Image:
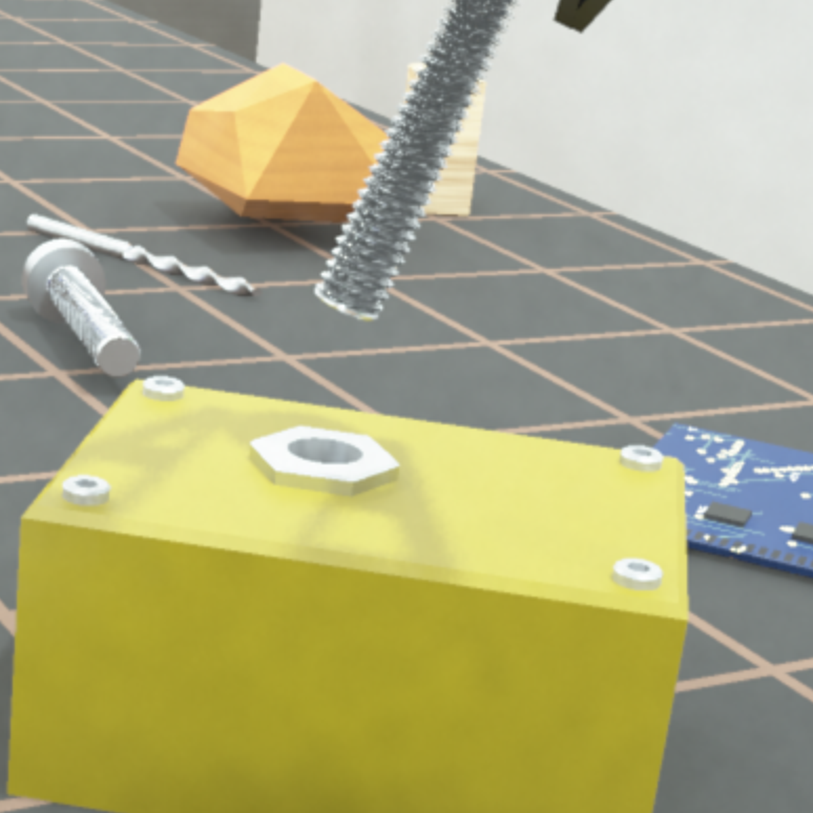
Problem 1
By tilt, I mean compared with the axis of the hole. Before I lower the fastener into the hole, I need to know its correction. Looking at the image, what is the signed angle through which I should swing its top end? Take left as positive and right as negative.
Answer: 18°
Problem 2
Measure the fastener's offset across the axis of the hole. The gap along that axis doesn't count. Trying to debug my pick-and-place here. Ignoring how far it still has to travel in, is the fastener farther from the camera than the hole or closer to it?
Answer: Farther
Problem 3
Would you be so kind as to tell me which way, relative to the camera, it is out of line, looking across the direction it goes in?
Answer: Away from the camera
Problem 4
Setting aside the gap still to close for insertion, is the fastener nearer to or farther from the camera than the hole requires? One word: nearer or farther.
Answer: farther
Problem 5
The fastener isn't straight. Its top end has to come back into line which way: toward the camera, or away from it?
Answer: toward
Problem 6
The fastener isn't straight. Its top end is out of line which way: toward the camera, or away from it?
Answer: away
